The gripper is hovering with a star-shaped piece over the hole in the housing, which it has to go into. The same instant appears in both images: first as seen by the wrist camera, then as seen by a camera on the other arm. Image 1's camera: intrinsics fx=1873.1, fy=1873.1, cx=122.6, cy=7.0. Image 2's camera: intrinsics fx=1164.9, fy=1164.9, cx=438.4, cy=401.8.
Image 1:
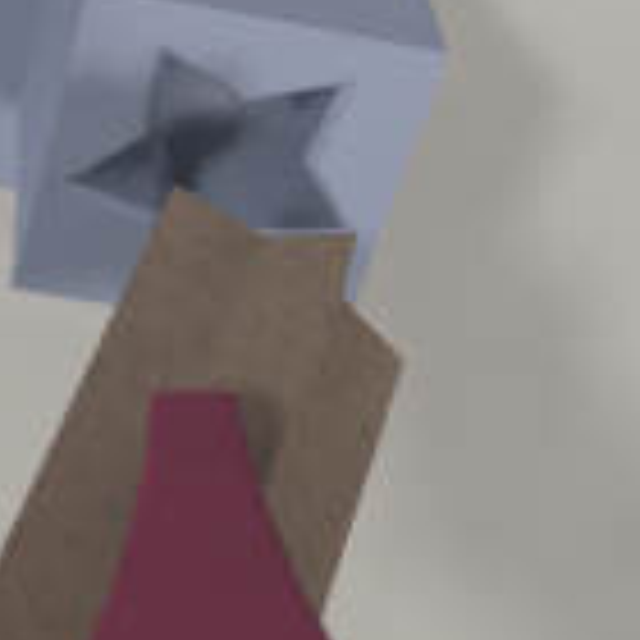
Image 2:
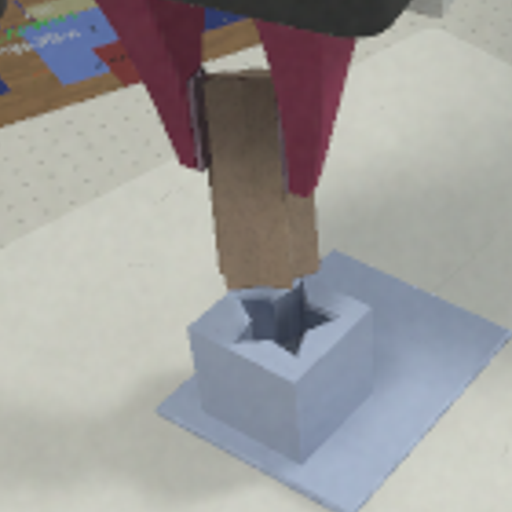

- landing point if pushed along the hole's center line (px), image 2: [271, 322]
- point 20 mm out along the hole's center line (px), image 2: [274, 258]
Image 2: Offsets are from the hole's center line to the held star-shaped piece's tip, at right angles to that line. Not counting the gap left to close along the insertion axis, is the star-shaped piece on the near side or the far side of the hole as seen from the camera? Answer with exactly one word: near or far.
near
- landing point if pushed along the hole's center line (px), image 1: [250, 185]
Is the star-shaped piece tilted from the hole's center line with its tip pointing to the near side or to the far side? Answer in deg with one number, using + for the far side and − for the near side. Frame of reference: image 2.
-24.9
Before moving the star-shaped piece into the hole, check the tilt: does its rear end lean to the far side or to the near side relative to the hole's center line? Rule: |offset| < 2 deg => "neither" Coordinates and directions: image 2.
far side
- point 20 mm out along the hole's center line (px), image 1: [238, 312]
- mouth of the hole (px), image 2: [280, 317]
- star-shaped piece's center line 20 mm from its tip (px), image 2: [259, 199]
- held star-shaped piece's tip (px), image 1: [264, 288]
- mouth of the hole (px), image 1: [222, 175]
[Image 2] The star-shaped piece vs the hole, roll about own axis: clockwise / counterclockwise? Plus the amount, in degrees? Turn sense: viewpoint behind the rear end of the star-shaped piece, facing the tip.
13.1 deg counterclockwise
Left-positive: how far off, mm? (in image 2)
2 mm
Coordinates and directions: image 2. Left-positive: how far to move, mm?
-2 mm
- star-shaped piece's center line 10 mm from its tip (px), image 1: [229, 376]
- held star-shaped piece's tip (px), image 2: [267, 278]
